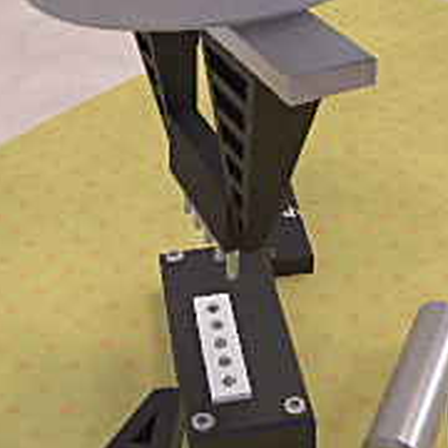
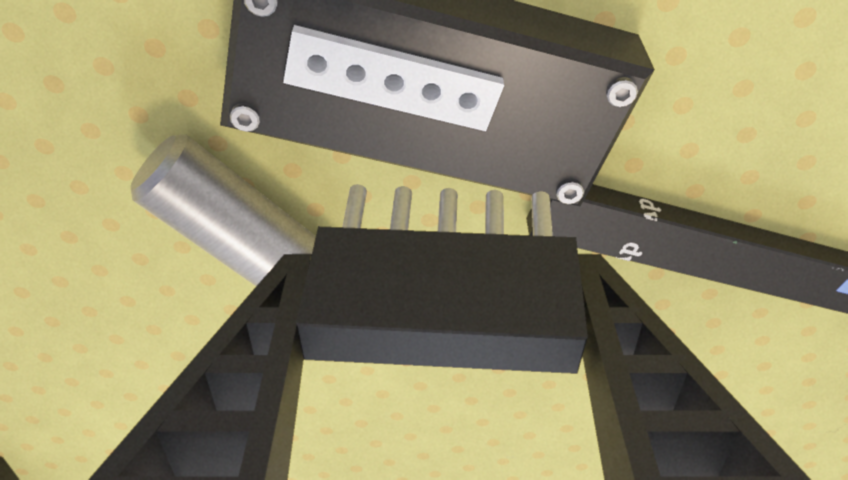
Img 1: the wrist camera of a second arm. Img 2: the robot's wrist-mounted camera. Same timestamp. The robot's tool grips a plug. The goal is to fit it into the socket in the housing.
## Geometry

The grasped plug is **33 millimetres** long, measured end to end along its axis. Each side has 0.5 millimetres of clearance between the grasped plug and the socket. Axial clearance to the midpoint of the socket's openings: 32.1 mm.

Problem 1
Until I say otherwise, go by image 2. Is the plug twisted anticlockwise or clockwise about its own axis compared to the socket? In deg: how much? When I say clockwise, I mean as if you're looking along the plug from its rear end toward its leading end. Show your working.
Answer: Across its leading end, its midline runs from [349, 190] to [548, 198]
Matched to the socket, that would run from [351, 170] to [542, 217]
So it's rolled about 16° anticlockwise
So: 16° anticlockwise

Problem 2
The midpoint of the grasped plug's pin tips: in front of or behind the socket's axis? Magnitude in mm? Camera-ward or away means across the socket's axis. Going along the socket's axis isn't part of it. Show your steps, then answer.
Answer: Image 2: leading end at [448, 194], socket at [393, 83]
Image 1: leading end at [209, 241], socket at [220, 342]
Let g be the gap along the axis, d the offset away from image 2's camera, and s the offset to the right in image 2
s ≈ 10.7 mm
In image 2 it looks 18.3 mm out along the axis: 0.5 g + 0.86 d - 0.06 s = 18.3
In image 1 it looks -0.6 mm across the axis (right is positive): 0.94 d - 0.33 s = -0.6
Solving: g = 32.5 mm, d = 3.1 mm
So: 3.1 mm behind

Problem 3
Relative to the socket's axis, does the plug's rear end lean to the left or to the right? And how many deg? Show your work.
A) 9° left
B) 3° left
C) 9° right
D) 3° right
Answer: Leading end at [448, 194]
30 mm back along its center line: [440, 332]
If it were straight, that would be at [453, 323]
The difference has a component of 11.8 px to the left
At about 6.82 px/mm, that's 11.8 / 6.82 = 1.7 mm
Its rear end leans asin(1.7 / 30) = 3° that way, so its leading end points to the right
So: B

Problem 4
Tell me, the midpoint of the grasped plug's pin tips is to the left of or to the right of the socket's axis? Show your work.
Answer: Leading end at [448, 194], socket at [393, 83]
Gap along the axis ≈ 32.1 mm
Pushed straight in, it lands at [445, 97]
Its miss has a component of 51.7 px to the right
Scale that way ≈ 4.84 px/mm
Offset = 51.7 / 4.84 = 10.7 mm
So: Right

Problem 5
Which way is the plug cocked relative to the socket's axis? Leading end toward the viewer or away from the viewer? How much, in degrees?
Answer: 4° toward

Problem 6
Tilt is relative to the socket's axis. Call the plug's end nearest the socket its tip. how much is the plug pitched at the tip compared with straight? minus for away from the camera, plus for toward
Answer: +4°
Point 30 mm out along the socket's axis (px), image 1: [213, 271]
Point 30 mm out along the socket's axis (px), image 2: [388, 171]
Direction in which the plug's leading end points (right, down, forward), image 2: [0.06, -0.72, 0.69]
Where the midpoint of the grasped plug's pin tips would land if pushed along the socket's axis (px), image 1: [216, 317]
